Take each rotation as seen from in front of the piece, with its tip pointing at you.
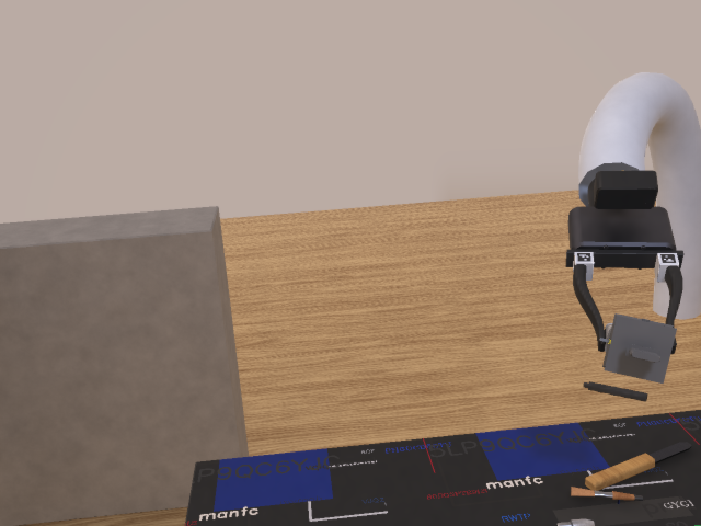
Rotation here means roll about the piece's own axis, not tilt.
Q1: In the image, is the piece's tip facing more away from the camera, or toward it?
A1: Toward

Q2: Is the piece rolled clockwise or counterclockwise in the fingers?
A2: Clockwise
